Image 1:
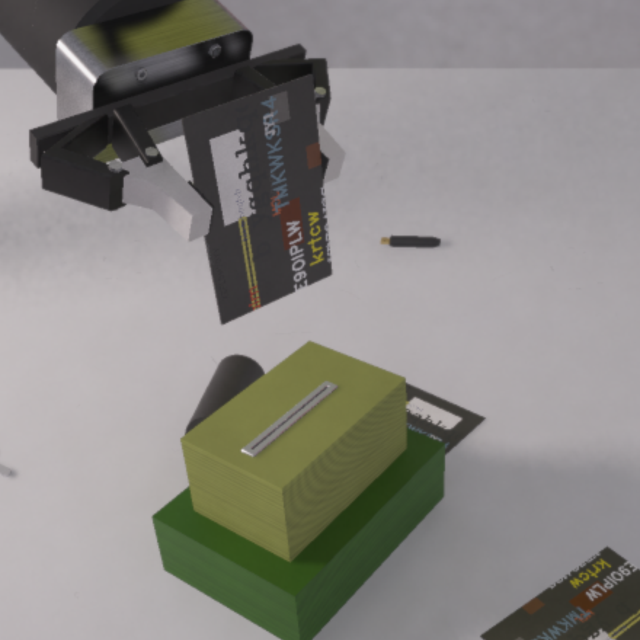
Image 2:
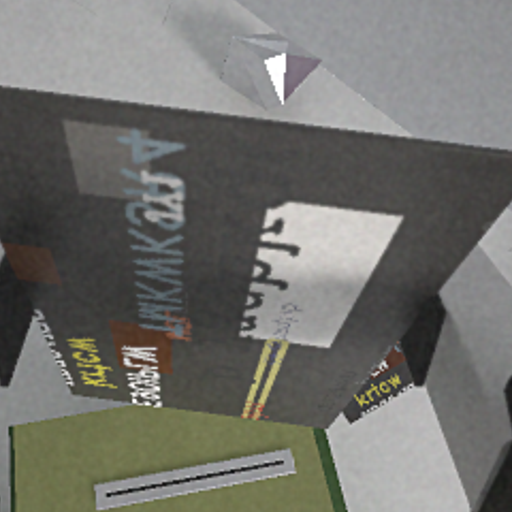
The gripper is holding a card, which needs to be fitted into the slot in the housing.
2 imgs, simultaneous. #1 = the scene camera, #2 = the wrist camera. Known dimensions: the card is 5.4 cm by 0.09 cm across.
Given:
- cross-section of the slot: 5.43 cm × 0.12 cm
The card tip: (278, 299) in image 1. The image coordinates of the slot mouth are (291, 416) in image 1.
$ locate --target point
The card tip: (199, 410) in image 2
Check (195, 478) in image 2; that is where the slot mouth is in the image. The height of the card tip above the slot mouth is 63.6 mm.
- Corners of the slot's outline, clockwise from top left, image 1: (252, 446), (325, 386), (327, 387), (254, 447)
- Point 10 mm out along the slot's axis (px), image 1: (289, 398)
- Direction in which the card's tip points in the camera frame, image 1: [0.07, 0.77, 0.63]
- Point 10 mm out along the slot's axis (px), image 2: (194, 471)
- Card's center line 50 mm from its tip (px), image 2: (211, 303)
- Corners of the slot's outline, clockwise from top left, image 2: (108, 492), (279, 460), (280, 464), (109, 496)
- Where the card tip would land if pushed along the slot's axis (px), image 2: (203, 470)
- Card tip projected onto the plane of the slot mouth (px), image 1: (290, 420)
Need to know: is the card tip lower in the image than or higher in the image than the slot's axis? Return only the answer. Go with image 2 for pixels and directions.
Higher
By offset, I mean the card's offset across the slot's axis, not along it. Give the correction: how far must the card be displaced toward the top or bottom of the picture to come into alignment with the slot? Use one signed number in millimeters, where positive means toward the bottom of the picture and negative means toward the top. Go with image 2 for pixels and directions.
+2 mm
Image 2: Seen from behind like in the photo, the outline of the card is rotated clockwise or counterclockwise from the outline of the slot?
clockwise
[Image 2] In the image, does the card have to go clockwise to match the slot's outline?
No.
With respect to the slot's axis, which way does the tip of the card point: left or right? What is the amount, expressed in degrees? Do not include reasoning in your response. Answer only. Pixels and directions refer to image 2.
Left, 3 deg
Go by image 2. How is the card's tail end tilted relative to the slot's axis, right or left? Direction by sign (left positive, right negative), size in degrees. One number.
-3
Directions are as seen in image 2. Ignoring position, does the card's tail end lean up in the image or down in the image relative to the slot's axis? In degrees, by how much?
Up, 1 deg
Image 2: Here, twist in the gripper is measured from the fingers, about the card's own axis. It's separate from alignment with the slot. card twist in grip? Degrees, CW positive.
+7°
